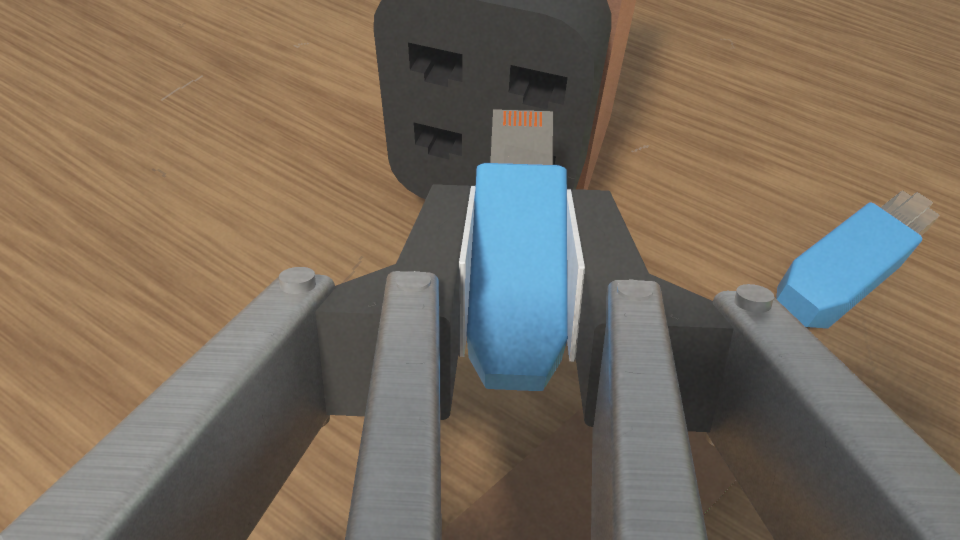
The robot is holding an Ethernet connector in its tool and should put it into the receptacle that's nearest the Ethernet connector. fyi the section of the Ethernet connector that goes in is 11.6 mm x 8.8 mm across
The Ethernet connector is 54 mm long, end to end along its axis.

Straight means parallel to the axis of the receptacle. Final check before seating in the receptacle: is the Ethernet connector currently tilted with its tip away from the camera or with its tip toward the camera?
It is tilted with its tip 7.1° toward the camera.
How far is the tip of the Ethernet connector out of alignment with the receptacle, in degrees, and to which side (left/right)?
17.2 degrees, left
